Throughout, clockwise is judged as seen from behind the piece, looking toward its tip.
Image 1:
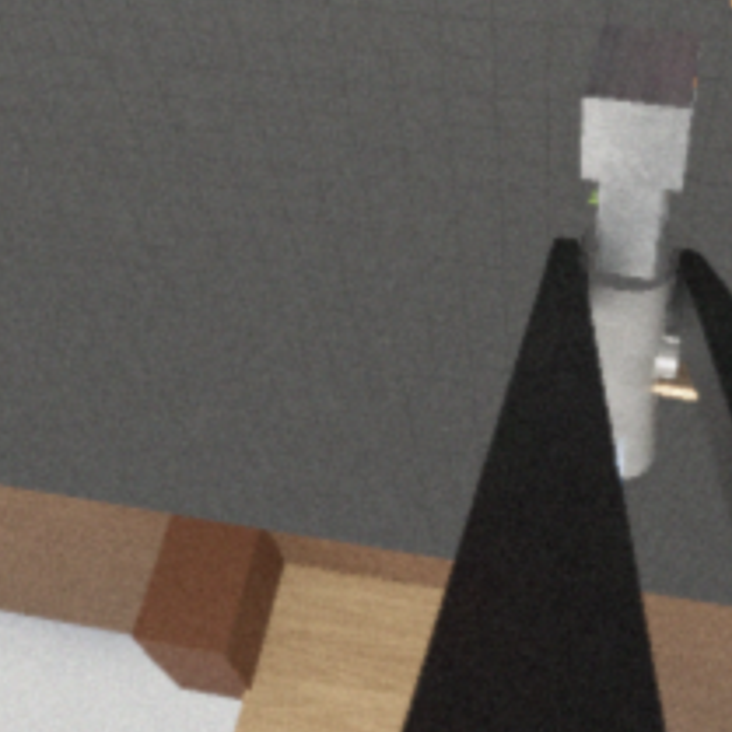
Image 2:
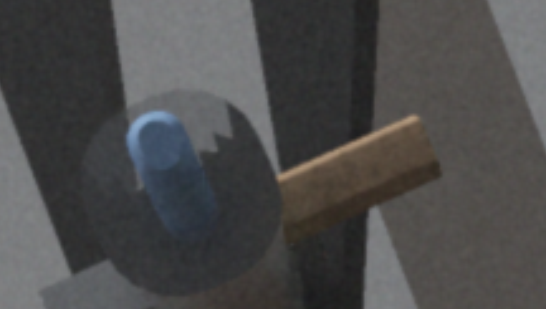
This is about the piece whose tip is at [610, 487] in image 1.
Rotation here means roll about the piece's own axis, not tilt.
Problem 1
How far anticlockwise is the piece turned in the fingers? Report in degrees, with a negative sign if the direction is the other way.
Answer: -11
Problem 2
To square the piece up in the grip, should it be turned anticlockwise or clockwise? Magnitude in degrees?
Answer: anticlockwise, 11°
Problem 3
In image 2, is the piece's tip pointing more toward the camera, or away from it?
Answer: toward
